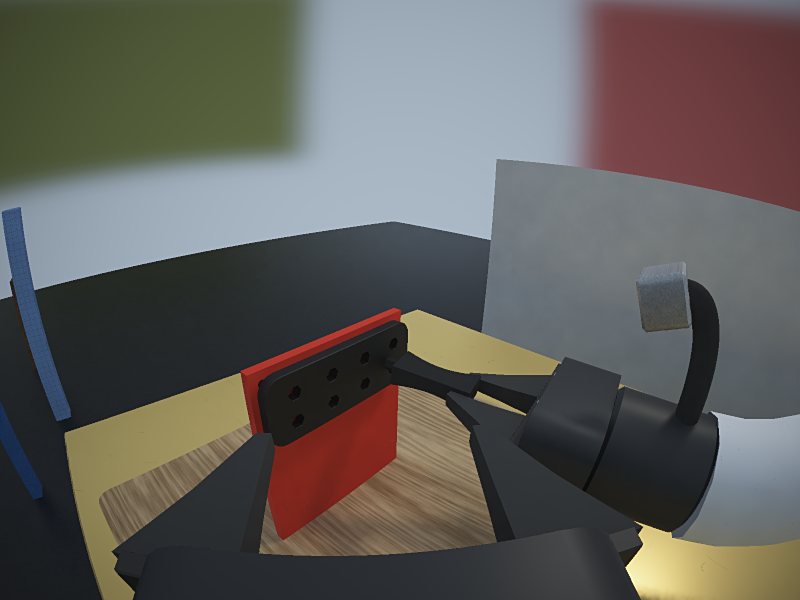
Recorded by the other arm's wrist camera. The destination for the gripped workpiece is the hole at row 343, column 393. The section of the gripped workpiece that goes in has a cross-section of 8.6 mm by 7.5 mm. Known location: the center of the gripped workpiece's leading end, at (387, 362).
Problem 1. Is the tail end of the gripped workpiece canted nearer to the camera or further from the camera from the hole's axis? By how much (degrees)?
further, 13°
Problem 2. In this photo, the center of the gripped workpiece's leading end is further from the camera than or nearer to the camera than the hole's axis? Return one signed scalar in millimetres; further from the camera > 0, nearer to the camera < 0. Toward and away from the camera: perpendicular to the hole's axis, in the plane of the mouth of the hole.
0.0
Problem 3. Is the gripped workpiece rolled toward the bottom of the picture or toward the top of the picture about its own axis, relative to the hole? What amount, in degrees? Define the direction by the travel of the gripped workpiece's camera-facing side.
Hard to tell from this view: probably between 10° up and 21° down. I'd look again from closer, or from another side.
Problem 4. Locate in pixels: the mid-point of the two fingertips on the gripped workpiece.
(457, 387)
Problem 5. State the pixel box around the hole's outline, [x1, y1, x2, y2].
[389, 337, 397, 350]
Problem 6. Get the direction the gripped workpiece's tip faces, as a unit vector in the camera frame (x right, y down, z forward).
[-0.88, -0.26, 0.39]
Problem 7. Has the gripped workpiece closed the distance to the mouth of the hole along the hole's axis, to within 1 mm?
yes
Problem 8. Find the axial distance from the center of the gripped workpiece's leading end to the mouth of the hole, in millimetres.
0.9 mm
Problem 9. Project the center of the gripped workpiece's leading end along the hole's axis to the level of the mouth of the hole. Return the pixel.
(386, 362)
